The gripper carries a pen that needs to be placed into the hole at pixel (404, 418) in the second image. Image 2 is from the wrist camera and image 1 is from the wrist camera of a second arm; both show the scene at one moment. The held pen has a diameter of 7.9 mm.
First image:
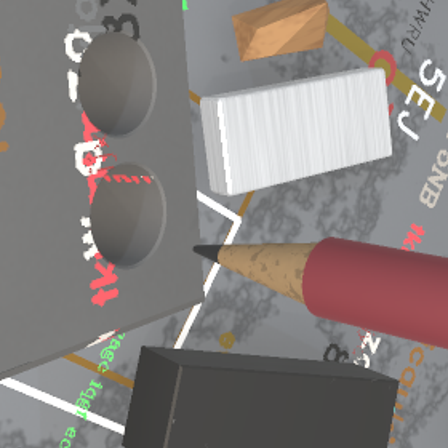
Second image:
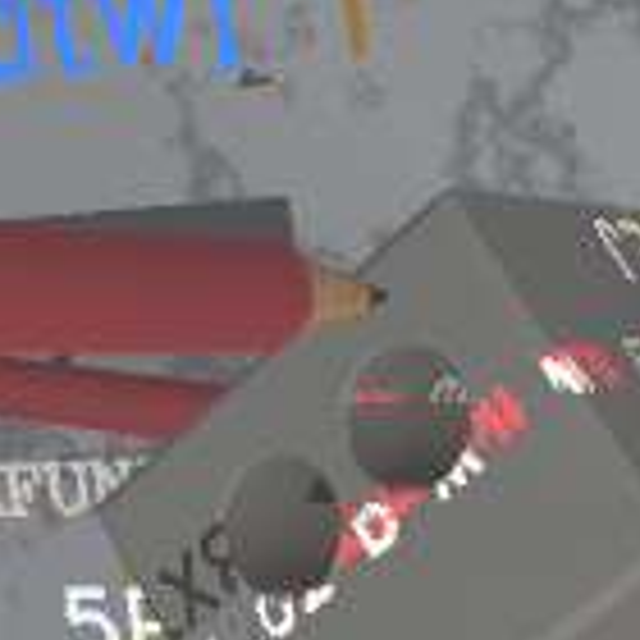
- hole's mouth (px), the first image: [129, 215]
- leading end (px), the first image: [195, 248]
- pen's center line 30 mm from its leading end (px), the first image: [432, 299]
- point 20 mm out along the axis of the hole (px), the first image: [285, 226]
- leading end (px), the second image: [383, 296]
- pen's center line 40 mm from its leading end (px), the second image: [83, 289]
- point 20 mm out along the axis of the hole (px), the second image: [246, 419]
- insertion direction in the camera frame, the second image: [0.61, 0.03, 0.79]
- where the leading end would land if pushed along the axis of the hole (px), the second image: [399, 297]
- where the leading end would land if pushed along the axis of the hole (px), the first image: [180, 247]

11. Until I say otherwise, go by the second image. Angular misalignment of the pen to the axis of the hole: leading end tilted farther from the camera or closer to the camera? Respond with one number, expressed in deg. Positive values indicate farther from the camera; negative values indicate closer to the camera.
6

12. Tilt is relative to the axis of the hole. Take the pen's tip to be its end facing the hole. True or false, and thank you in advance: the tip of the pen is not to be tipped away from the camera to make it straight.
True

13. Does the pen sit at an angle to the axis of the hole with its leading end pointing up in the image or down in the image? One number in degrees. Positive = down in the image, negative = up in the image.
-1

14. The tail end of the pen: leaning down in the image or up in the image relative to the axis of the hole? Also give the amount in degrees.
down, 1°

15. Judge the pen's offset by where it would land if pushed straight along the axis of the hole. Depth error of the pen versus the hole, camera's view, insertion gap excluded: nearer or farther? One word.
farther

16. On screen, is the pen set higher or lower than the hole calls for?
higher

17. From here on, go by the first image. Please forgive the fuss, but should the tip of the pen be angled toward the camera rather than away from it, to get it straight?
Yes
